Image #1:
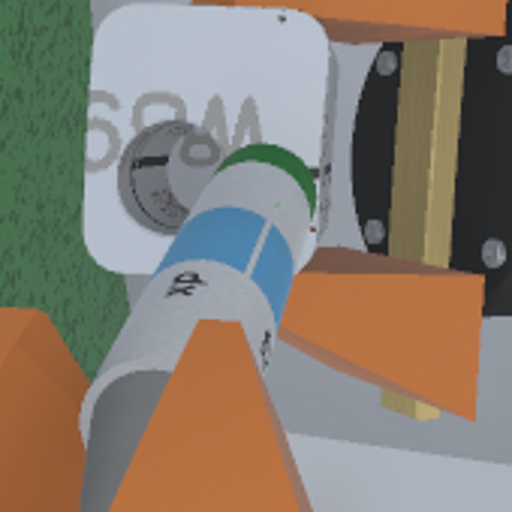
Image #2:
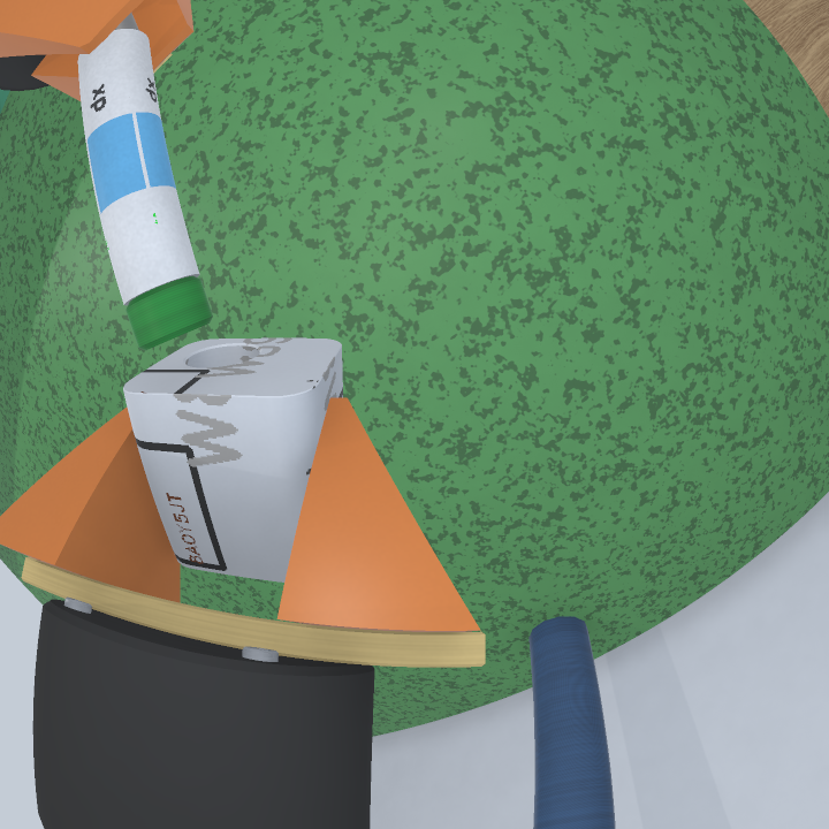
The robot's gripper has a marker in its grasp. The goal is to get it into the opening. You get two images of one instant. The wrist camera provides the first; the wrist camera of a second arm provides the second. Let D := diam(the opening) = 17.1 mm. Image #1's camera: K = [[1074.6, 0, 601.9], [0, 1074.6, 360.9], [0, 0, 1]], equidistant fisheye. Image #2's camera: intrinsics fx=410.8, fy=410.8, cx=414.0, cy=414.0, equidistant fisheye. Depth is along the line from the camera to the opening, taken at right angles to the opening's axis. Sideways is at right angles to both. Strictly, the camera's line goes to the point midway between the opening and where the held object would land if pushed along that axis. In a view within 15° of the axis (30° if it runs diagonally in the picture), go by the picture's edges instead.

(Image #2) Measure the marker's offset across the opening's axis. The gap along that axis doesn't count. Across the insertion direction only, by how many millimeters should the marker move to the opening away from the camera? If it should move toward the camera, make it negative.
+12.6 mm

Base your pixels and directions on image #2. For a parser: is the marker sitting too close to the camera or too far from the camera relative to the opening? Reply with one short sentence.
It is too close to the camera.

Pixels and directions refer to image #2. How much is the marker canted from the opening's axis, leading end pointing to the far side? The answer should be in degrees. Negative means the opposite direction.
-11

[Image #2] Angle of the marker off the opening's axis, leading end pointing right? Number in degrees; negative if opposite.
+13

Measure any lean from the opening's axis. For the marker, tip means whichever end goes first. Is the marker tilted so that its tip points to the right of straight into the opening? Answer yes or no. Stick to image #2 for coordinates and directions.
yes
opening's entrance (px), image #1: (170, 177)
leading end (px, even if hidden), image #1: (264, 192)
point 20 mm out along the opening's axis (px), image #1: (142, 183)
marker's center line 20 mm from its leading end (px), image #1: (240, 246)
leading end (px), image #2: (177, 336)
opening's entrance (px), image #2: (222, 354)
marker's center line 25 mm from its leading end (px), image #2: (140, 211)
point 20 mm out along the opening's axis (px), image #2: (214, 263)
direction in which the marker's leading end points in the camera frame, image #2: [0.25, 0.89, 0.37]
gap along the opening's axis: 8.3 mm
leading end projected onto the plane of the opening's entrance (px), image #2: (183, 378)
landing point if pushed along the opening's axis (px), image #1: (270, 190)
